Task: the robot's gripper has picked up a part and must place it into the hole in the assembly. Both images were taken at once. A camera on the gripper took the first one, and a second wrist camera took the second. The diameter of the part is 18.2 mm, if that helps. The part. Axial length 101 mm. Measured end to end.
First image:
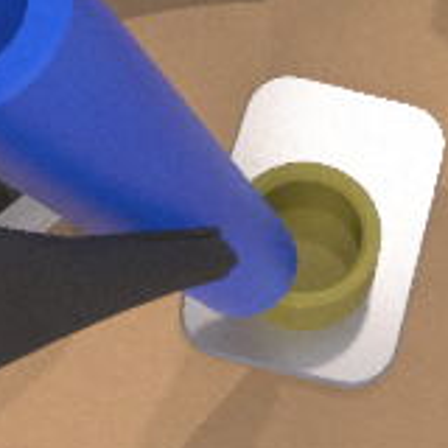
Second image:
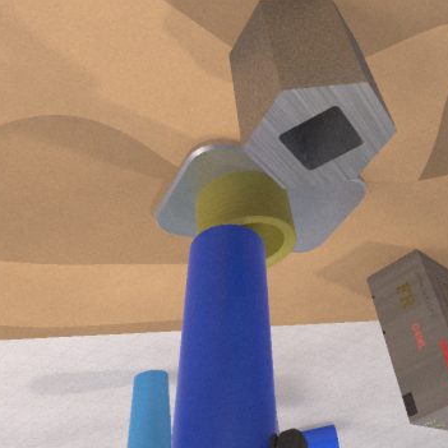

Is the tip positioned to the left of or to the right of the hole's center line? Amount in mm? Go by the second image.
left, 5.4 mm
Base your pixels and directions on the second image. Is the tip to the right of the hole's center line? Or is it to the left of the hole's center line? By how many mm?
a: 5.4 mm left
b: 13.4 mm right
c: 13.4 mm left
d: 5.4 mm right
a
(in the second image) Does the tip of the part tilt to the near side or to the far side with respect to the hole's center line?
far side
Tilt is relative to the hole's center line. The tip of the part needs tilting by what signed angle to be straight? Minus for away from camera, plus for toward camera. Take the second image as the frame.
+11°
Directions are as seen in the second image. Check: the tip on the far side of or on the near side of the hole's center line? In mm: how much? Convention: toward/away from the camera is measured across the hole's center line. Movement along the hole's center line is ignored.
near side, 11.7 mm
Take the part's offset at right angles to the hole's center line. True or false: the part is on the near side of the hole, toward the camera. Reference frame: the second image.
True
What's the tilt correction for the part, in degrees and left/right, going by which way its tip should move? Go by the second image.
4° left
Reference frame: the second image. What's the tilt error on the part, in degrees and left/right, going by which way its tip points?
4° right
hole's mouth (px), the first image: (304, 231)
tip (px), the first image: (242, 261)
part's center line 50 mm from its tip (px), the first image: (151, 181)
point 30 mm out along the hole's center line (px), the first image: (304, 164)
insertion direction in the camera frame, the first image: [-0.14, 0.36, 0.92]
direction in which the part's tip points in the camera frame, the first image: [0.01, 0.25, 0.97]
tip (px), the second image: (227, 251)
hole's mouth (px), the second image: (248, 247)
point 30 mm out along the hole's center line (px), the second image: (262, 354)
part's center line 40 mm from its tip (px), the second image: (225, 413)
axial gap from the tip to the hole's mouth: 8.0 mm
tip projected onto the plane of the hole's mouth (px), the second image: (225, 225)
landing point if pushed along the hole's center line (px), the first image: (244, 276)
